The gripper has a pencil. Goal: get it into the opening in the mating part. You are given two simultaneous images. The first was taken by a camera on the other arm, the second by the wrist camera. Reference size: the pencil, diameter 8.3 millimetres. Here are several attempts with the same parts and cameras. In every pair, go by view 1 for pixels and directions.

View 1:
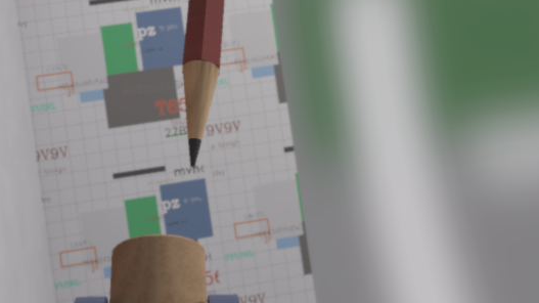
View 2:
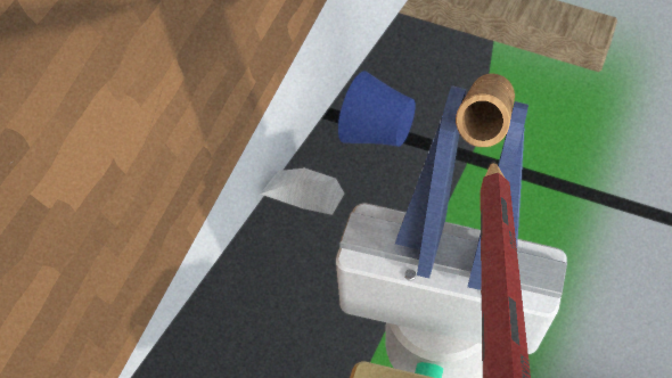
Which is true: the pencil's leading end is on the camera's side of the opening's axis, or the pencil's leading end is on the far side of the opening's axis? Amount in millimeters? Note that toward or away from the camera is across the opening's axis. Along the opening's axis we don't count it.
8.8 mm to the camera's side
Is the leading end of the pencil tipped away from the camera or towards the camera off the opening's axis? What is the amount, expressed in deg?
6° away
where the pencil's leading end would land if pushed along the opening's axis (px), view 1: [194, 231]

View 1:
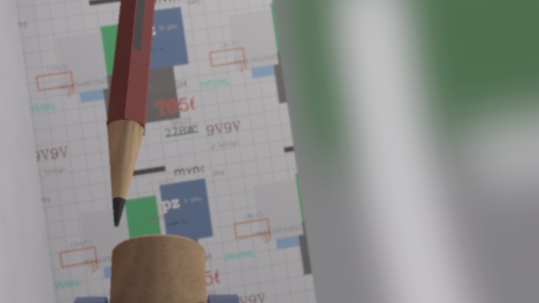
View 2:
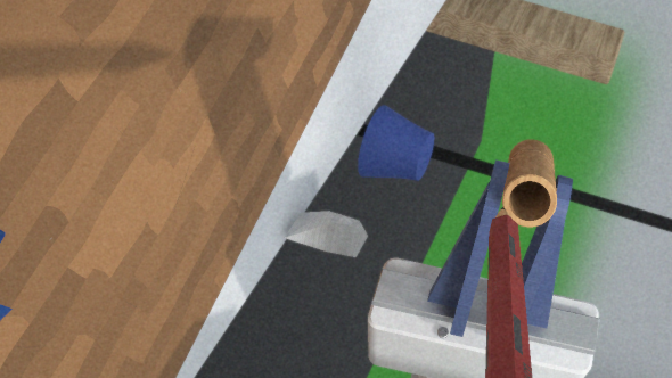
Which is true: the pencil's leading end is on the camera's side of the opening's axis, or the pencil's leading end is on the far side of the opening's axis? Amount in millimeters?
2.8 mm to the camera's side
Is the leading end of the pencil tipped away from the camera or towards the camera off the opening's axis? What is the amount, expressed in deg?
1° towards
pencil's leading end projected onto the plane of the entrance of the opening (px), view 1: [115, 245]

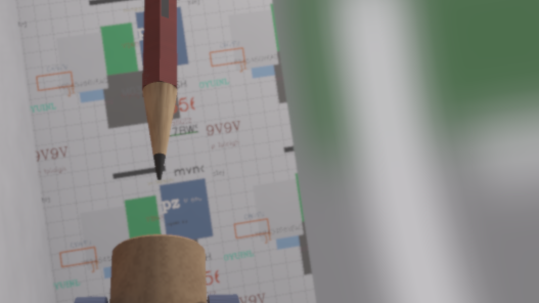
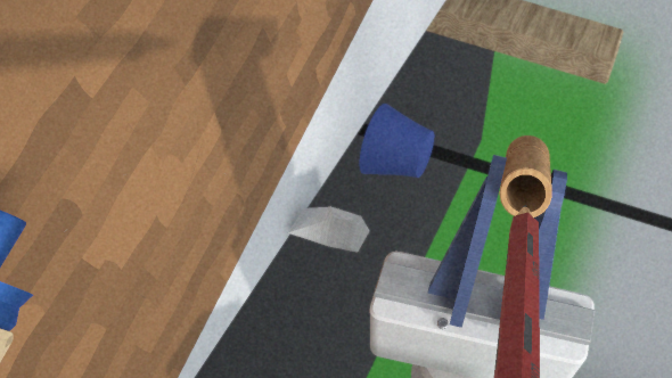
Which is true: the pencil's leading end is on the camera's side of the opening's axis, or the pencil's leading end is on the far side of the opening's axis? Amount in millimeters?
0.0 mm
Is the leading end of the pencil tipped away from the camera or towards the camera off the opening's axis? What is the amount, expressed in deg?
0°
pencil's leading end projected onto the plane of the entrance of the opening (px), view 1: [158, 251]

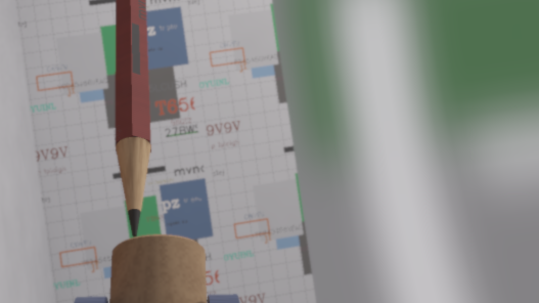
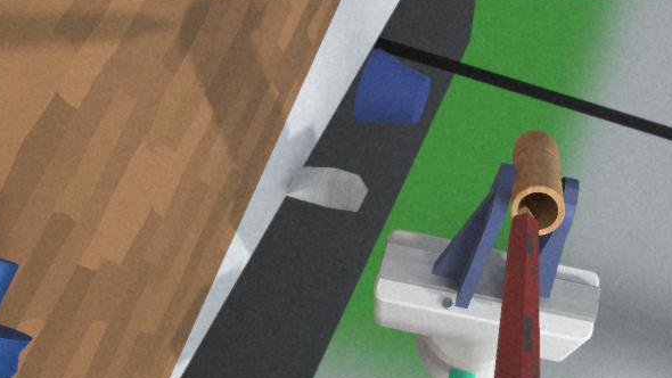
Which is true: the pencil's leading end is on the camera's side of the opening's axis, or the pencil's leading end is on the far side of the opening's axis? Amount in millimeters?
2.5 mm to the far side
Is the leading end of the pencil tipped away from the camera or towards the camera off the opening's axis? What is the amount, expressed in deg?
7° towards
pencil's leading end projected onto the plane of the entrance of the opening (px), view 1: [133, 256]

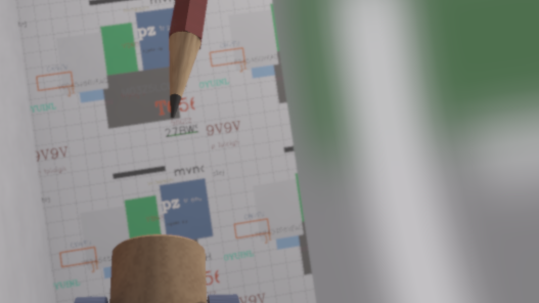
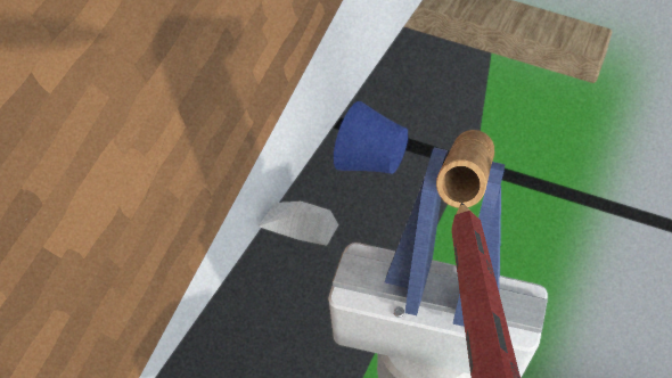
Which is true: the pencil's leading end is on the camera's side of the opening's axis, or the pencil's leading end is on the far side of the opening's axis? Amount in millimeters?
2.1 mm to the far side
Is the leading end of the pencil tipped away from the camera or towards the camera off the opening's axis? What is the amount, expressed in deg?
1° towards
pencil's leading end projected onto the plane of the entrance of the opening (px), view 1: [172, 255]

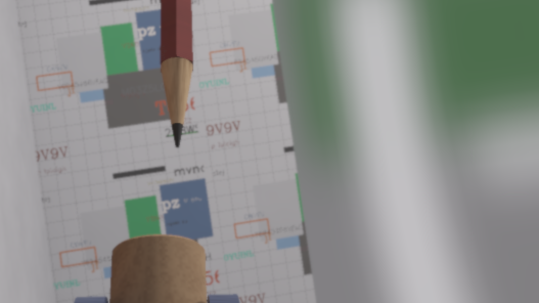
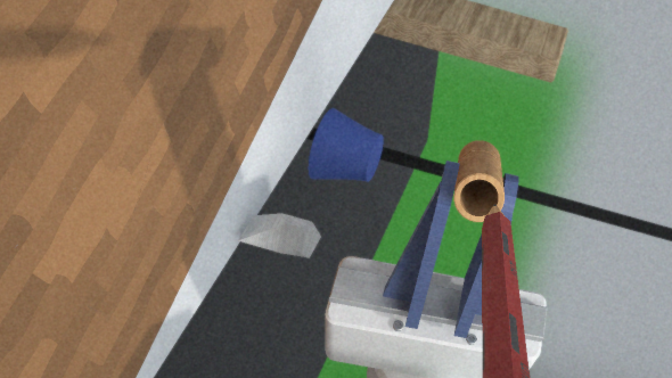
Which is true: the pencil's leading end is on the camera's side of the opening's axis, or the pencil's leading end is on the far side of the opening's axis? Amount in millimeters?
5.2 mm to the far side
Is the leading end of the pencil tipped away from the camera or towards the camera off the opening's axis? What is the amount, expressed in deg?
0°
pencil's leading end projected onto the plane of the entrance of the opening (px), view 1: [178, 261]
